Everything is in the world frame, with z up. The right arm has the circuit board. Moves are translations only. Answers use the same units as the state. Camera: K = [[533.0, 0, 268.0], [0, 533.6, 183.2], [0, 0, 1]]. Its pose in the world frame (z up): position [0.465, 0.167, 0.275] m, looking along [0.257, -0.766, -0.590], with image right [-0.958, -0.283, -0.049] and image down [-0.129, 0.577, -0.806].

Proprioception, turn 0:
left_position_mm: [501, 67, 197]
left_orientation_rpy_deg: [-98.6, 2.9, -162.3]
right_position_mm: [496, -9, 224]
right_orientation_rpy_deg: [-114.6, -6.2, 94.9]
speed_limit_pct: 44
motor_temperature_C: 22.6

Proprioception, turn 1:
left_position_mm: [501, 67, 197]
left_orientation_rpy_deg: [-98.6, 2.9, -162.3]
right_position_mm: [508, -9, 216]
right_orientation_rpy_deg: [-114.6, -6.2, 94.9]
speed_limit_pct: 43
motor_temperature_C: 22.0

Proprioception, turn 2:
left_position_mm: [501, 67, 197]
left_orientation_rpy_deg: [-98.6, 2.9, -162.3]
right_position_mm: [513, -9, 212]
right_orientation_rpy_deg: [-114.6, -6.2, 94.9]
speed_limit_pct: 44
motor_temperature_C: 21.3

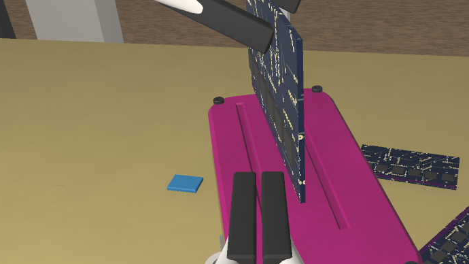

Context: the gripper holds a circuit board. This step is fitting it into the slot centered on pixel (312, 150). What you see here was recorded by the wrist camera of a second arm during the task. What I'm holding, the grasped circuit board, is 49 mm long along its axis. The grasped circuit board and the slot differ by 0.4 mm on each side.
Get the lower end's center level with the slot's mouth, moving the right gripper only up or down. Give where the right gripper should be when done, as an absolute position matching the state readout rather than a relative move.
[513, -9, 203]
